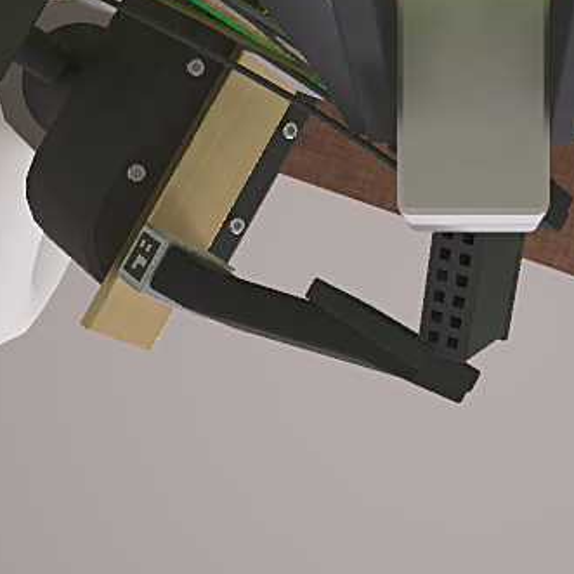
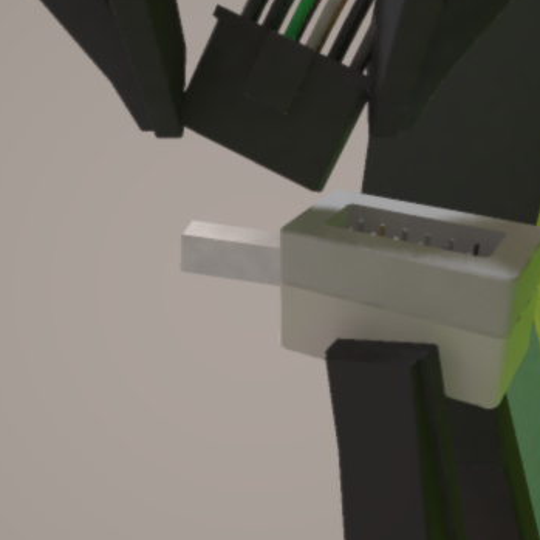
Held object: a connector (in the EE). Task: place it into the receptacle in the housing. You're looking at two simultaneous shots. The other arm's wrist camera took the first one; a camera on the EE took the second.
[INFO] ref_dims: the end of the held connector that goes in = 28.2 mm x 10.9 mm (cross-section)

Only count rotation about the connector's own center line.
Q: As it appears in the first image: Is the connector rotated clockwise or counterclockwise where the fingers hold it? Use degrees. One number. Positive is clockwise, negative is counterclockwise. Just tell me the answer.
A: -12

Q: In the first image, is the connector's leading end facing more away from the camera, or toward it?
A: toward
